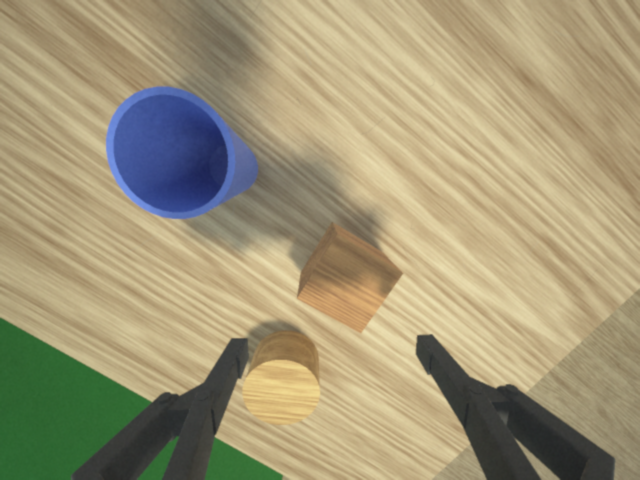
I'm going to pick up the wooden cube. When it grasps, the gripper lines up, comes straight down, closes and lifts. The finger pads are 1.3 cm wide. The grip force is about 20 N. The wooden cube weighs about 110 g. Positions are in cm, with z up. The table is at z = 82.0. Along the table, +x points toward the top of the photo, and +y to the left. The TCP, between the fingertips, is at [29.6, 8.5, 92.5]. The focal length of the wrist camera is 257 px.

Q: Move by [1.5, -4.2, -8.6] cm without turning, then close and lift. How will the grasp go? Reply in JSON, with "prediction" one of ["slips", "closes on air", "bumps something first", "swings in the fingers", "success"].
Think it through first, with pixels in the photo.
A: Open fingertips: [319, 271] and [426, 269]
Their height above the table: 1.9 cm
Way in: a finger hits the wooden cube at [319, 295].
Answer: {"prediction": "bumps something first"}

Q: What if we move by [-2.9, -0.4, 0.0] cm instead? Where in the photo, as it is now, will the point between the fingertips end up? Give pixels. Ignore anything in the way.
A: [339, 389]

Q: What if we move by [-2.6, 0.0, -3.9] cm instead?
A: [328, 344]

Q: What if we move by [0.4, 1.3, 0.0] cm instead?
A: [309, 340]

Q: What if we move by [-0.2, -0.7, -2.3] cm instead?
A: [340, 326]
